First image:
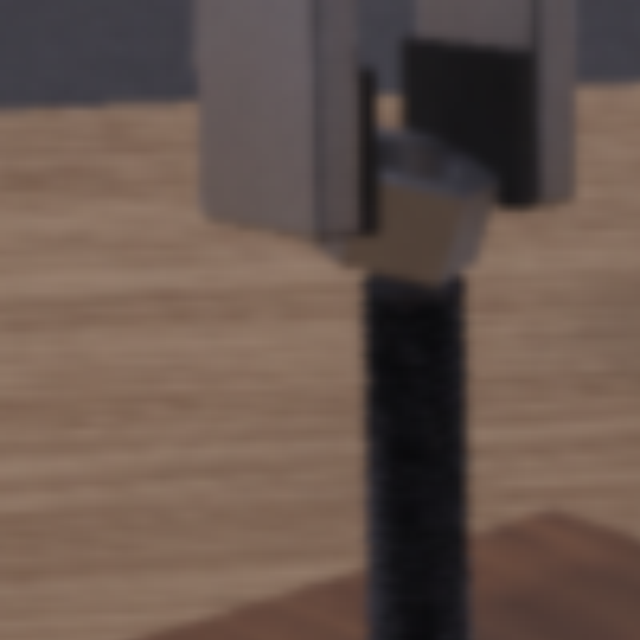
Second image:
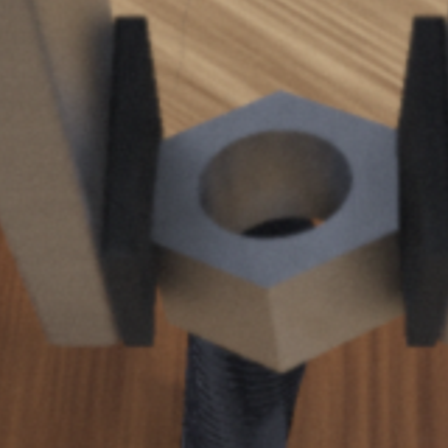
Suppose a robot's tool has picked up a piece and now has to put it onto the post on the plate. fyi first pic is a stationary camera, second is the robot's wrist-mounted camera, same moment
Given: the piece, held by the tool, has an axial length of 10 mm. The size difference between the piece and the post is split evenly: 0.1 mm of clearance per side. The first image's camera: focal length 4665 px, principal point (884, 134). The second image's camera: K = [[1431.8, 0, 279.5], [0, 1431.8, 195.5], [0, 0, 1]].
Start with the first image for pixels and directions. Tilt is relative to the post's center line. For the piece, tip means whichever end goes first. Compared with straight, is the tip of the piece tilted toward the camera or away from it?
The tip is tilted 2° away from the camera.

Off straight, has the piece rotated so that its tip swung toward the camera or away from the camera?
Away from the camera

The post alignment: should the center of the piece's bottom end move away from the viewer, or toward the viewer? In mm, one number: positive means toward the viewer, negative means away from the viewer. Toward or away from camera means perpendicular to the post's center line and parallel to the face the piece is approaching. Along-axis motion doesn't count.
1.5

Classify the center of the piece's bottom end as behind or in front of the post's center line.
behind

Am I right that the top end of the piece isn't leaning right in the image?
No

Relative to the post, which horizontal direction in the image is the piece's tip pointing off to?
Left
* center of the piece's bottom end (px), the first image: (377, 245)
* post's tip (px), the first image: (413, 279)
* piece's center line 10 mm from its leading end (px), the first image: (402, 159)
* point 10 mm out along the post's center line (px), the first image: (411, 189)
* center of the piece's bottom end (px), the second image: (287, 269)
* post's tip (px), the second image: (262, 252)
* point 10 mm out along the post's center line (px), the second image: (271, 189)
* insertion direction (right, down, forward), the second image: [-0.09, 0.54, 0.84]
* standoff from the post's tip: 3.4 mm
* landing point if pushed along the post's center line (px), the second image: (283, 289)
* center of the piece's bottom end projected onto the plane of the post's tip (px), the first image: (378, 275)

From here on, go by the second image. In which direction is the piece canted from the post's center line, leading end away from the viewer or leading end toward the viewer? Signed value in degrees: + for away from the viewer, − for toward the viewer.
-11

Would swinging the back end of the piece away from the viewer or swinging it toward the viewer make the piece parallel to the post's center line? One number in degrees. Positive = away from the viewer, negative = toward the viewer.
-11

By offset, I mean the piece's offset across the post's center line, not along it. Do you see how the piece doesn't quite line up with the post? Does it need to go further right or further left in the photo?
It needs to go further left.

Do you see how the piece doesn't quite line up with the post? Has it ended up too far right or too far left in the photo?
It's ended up too far right.

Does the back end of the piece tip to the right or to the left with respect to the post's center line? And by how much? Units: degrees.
left, 12 deg

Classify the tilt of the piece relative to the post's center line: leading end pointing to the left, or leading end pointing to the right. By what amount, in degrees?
right, 12 deg
